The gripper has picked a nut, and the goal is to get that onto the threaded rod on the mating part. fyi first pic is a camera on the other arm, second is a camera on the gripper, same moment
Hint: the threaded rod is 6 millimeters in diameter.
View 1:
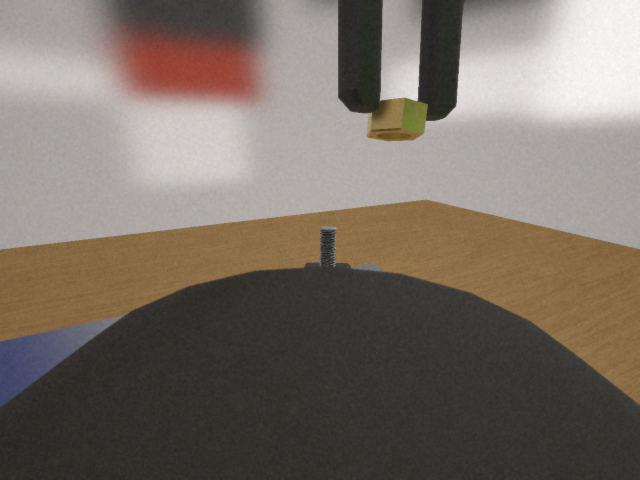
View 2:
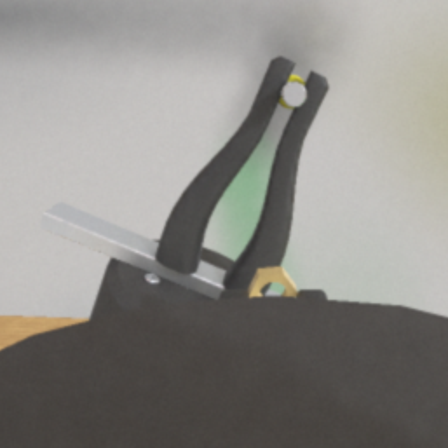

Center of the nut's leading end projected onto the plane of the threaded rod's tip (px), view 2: (271, 249)

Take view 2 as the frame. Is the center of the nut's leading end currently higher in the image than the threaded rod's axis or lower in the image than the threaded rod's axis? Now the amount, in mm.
42 mm lower

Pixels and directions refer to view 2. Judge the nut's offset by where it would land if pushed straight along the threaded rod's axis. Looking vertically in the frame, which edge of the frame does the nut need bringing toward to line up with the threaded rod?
The top edge
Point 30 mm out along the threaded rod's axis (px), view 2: (301, 100)
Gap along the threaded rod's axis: 25 mm
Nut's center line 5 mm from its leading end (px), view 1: (396, 108)

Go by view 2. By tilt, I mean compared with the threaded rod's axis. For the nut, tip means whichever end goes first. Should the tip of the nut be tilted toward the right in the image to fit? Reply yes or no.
yes
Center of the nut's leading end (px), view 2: (271, 286)
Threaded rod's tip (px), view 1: (328, 227)
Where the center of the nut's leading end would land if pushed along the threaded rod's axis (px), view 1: (385, 262)
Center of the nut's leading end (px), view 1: (393, 136)
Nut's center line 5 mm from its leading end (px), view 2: (273, 294)

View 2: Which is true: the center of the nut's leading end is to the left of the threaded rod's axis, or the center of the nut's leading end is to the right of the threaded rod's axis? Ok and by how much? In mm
5 mm left

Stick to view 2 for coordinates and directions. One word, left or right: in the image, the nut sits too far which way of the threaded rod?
left
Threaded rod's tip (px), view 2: (294, 94)
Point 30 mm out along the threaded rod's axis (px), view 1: (329, 138)
